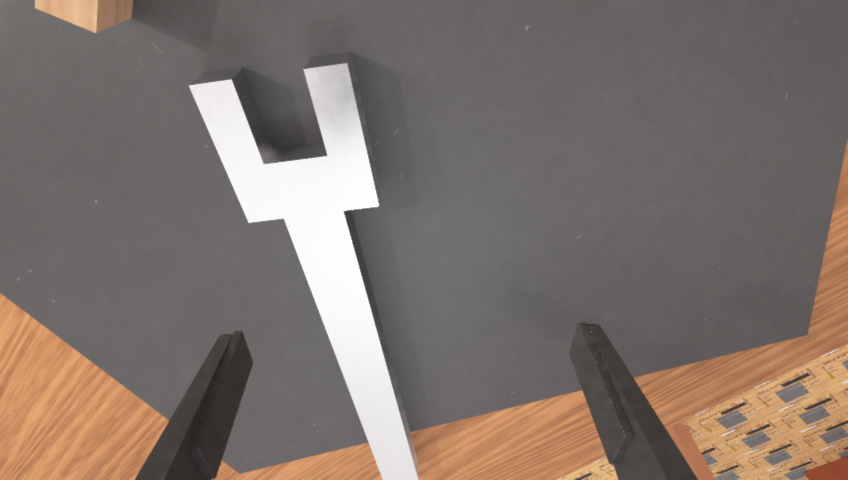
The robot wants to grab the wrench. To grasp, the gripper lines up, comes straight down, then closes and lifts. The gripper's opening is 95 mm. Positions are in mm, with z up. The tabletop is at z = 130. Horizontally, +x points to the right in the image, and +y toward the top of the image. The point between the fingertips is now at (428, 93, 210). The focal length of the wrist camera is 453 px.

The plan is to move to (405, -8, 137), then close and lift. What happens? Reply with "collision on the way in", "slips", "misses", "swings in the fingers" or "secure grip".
swings in the fingers

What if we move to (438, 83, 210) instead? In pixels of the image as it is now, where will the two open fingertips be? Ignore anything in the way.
(288, 365) and (598, 356)

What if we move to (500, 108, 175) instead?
(482, 226) and (759, 221)

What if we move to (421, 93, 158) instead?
(267, 239) and (514, 234)

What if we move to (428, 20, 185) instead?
(303, 412) and (523, 405)
